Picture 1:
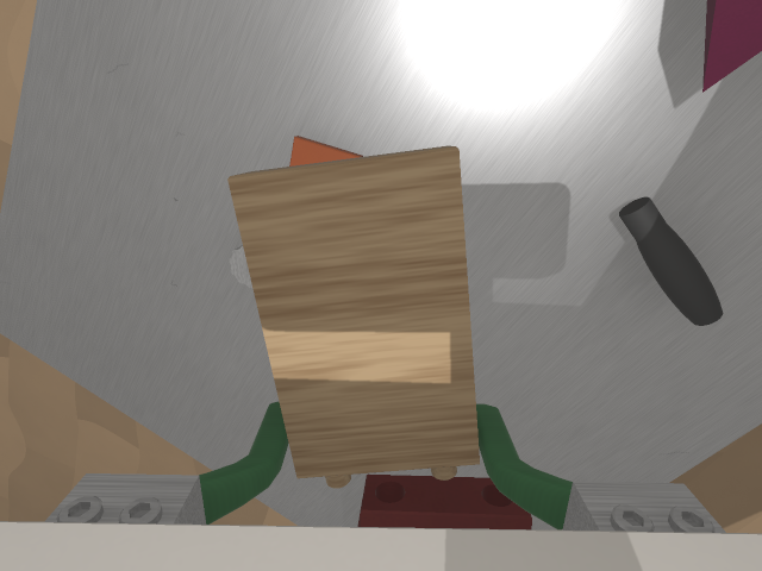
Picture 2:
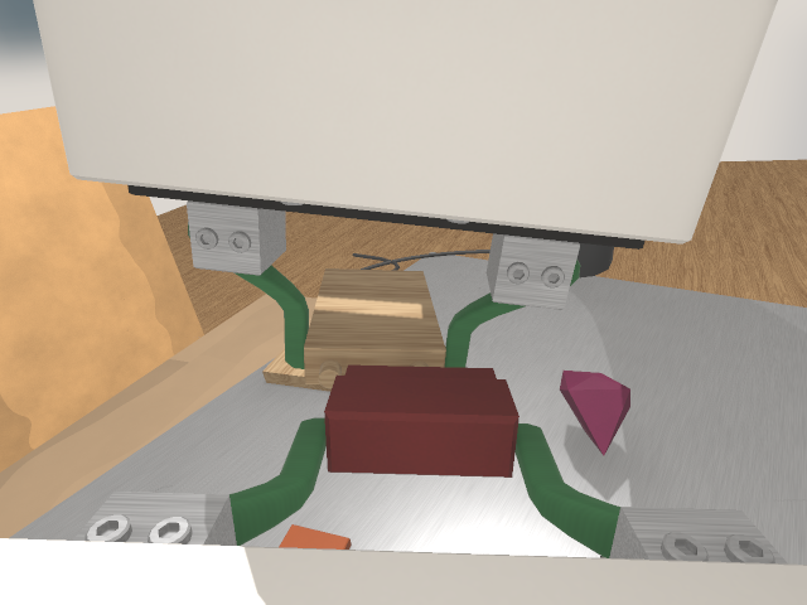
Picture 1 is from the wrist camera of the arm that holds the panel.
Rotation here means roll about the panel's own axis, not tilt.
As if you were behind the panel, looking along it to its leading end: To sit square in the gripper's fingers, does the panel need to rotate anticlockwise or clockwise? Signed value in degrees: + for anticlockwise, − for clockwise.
2

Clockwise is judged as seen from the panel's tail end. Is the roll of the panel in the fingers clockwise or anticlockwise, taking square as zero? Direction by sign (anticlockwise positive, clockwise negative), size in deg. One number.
-2

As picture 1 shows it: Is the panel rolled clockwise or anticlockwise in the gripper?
clockwise
